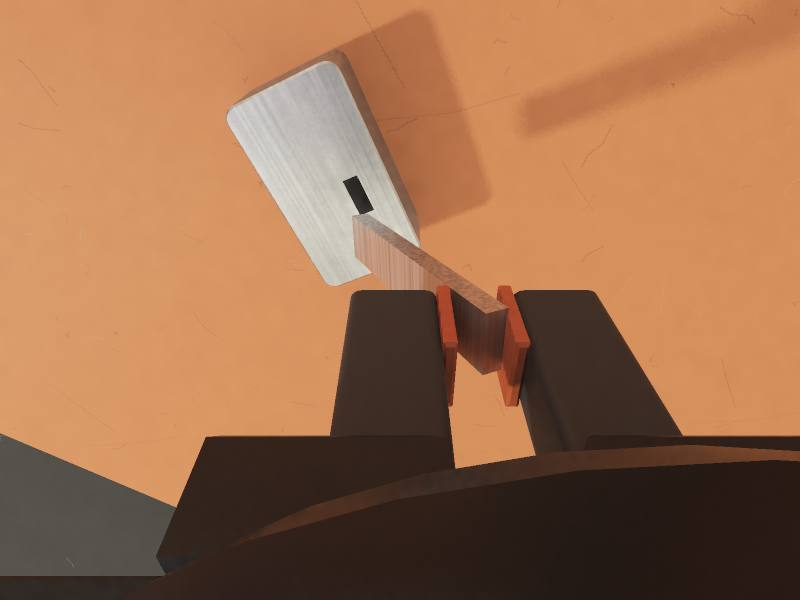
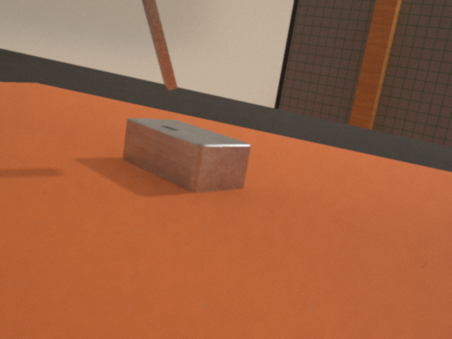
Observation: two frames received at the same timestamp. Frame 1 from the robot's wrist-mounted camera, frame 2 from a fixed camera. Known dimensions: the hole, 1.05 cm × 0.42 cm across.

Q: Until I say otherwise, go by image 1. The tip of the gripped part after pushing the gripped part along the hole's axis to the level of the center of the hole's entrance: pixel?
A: [365, 204]

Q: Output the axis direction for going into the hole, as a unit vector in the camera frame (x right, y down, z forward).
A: [0.00, -0.57, 0.83]

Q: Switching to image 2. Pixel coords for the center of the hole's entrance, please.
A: [170, 128]

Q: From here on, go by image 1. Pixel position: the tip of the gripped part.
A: [361, 235]

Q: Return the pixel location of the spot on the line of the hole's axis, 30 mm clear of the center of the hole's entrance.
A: [348, 249]

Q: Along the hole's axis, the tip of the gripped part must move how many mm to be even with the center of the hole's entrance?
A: 18 mm

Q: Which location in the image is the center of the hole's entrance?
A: [358, 195]

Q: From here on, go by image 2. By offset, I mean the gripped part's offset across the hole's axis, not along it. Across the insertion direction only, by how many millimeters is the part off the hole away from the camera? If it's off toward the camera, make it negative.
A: +2 mm

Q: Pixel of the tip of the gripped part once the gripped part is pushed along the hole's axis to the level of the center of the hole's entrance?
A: [165, 126]

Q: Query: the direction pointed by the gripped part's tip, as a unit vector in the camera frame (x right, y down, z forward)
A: [0.19, 0.86, 0.48]

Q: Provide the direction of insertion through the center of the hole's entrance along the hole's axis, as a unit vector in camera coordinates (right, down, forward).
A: [-0.16, 0.96, 0.22]

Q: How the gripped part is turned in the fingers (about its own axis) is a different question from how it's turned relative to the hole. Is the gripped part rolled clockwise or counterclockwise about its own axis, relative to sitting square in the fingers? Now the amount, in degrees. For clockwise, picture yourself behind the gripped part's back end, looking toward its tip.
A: 2° counterclockwise

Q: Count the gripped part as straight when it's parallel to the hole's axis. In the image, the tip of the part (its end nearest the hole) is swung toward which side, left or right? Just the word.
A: right

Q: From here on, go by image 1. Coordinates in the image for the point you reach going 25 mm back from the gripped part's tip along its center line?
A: [405, 270]

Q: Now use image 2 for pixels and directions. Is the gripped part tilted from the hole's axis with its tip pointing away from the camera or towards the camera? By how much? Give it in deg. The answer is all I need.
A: 15° away

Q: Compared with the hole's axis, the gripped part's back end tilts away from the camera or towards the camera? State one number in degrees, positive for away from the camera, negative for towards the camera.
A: -15

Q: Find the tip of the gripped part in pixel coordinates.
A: [170, 86]

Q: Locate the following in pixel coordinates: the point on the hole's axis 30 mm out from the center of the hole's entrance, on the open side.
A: [179, 60]

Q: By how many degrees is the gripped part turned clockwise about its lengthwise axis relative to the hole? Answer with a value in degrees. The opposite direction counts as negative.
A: 23

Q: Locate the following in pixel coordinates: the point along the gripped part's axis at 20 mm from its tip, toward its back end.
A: [159, 42]

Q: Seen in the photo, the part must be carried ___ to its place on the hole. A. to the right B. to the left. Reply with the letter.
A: A

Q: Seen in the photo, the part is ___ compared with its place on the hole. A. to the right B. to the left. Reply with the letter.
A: B

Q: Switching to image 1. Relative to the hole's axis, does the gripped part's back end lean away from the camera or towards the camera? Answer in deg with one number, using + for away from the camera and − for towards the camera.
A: -14

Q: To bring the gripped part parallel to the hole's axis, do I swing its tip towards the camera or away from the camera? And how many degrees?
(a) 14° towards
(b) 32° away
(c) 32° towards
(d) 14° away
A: a

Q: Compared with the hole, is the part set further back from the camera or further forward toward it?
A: Further back

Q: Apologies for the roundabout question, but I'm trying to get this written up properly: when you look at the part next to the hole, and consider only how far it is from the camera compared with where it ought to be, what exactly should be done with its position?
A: Move it closer to the camera
